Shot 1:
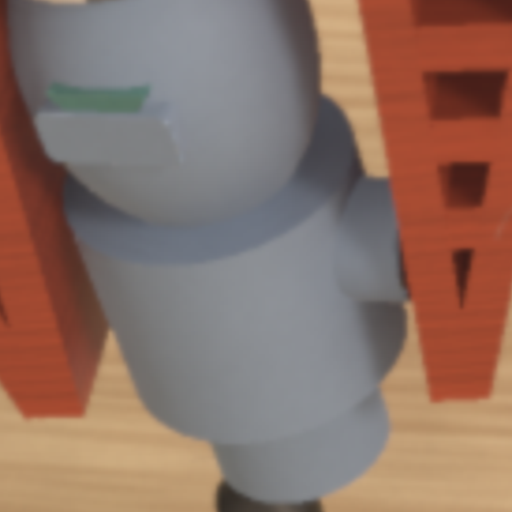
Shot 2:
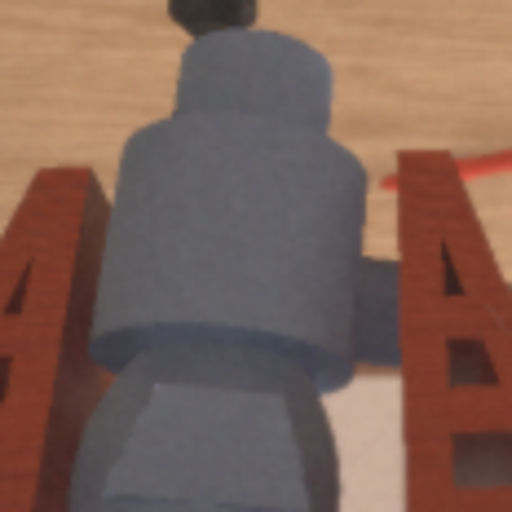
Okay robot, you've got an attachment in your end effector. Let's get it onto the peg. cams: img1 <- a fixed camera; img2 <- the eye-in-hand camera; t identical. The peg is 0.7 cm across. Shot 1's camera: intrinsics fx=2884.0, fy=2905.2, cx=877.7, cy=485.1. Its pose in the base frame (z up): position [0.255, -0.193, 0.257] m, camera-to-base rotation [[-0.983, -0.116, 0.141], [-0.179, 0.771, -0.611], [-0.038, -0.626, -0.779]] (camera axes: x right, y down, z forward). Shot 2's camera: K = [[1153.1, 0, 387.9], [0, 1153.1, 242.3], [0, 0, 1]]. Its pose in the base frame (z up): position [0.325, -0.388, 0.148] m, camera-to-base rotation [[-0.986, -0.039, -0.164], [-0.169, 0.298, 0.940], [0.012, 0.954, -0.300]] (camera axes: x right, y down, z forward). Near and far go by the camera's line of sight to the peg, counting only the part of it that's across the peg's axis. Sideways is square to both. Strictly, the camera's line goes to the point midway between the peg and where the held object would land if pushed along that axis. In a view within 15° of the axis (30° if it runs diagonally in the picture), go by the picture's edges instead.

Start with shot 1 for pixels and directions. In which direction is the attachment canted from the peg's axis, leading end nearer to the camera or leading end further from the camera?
Nearer
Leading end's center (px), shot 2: (258, 68)
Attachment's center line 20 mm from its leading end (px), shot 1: (225, 215)
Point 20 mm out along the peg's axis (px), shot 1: (194, 277)

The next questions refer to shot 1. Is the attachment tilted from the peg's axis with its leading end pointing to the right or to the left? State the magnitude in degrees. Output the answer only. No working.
2° right
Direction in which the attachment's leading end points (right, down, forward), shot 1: [0.11, 0.70, 0.71]
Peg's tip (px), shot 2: (212, 33)
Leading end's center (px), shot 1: (305, 443)
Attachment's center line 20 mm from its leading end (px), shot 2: (228, 313)
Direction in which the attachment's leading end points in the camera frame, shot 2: [0.06, -0.92, 0.39]
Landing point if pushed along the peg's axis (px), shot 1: (314, 473)
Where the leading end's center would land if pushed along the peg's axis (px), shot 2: (259, 30)
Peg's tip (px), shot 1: (260, 478)
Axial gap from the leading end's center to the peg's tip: 3.3 mm
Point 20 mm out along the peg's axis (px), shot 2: (203, 280)

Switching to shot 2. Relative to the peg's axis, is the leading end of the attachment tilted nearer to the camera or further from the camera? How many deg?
5° further

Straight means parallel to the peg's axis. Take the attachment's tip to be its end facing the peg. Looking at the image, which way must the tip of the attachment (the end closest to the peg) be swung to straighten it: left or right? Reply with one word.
left

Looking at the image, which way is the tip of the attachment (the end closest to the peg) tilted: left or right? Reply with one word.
right

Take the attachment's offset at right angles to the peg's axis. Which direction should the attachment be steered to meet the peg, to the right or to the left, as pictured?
It should be steered to the left.

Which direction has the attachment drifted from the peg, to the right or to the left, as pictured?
It has drifted to the right.
